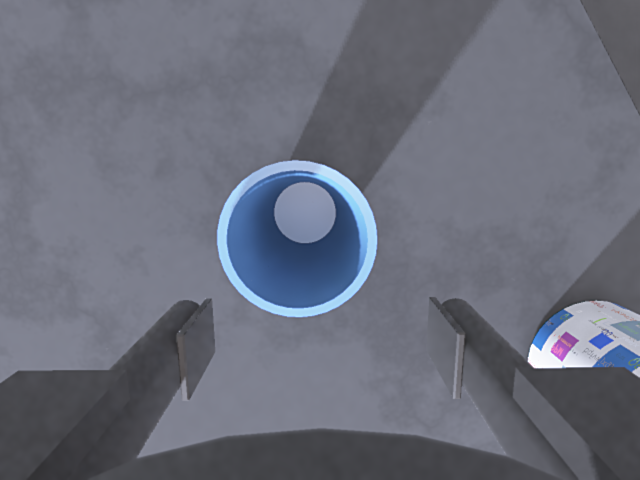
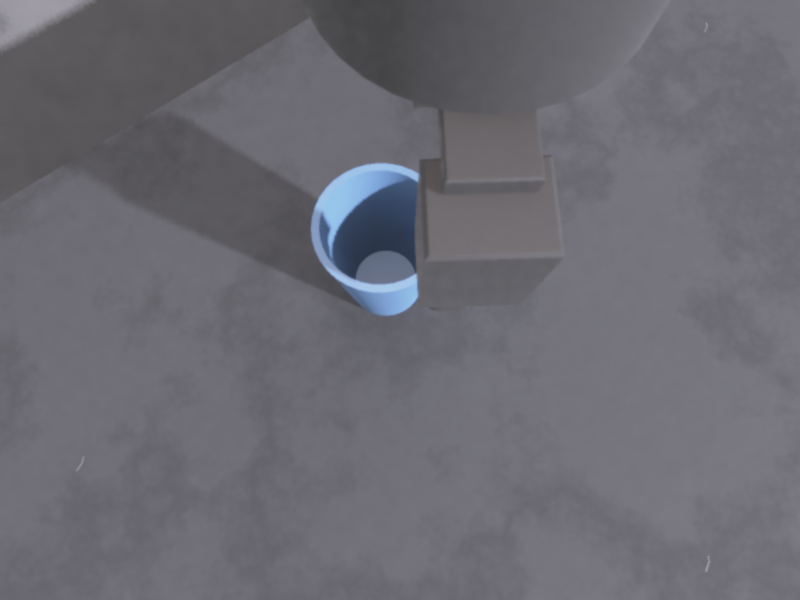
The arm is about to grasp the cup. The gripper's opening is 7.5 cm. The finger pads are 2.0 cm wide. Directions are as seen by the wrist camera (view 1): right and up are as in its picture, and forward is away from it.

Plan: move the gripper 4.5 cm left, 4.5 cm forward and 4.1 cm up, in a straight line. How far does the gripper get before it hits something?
About 2.8 cm

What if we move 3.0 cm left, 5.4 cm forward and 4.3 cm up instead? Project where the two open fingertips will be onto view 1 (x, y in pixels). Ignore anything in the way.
[183, 213] and [336, 212]

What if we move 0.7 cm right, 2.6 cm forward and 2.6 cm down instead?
[247, 374] and [426, 373]

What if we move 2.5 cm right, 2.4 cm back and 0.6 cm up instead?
[279, 321] and [536, 319]

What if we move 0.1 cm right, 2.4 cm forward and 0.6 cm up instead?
[231, 298] and [413, 297]
